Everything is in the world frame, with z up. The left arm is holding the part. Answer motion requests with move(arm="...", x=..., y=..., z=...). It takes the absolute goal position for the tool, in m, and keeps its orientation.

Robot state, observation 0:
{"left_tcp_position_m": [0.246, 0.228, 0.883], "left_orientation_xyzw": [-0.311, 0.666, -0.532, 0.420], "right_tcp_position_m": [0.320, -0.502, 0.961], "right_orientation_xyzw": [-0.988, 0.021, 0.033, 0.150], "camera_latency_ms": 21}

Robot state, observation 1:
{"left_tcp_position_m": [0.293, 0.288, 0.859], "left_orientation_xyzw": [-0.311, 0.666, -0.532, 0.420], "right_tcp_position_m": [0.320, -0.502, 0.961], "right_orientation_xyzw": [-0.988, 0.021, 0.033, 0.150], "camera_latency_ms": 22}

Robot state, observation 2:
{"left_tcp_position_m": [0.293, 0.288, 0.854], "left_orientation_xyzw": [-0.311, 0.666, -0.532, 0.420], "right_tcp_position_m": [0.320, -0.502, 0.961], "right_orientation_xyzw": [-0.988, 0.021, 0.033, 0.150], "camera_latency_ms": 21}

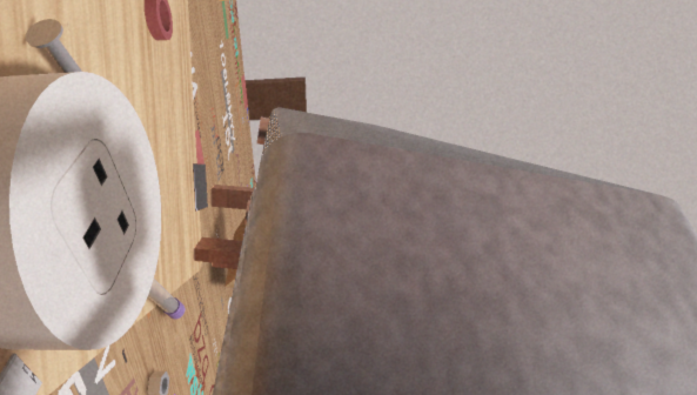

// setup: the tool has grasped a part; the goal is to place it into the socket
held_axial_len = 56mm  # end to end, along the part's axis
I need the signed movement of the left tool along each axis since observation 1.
[0.000, 0.000, -0.005]

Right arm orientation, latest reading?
[-0.988, 0.021, 0.033, 0.150]

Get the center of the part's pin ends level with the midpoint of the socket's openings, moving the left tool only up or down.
move(arm="left", x=0.293, y=0.288, z=0.820)
